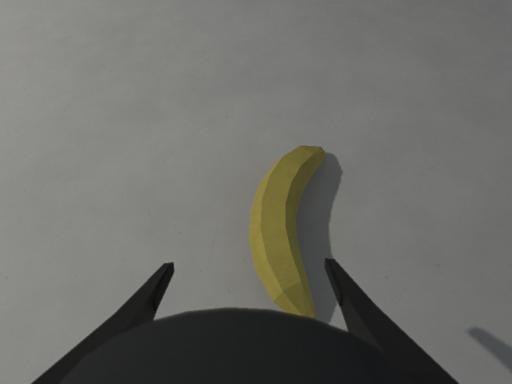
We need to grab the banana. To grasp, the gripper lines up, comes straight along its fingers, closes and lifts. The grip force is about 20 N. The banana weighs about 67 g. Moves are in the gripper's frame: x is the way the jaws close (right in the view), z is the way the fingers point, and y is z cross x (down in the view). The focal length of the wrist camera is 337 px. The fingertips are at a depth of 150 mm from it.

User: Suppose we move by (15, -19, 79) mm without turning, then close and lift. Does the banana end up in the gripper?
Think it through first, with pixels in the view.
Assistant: Open fingertips: (222, 179) and (325, 176)
Their height above the table: 38 mm
Way in: clear.
Between the pads: nothing. They close 12 mm to the side of it.
Answer: No

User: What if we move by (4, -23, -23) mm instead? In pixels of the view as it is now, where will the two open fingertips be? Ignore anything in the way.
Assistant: (164, 241) and (350, 236)

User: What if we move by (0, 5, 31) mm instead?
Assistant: (188, 246) and (313, 243)
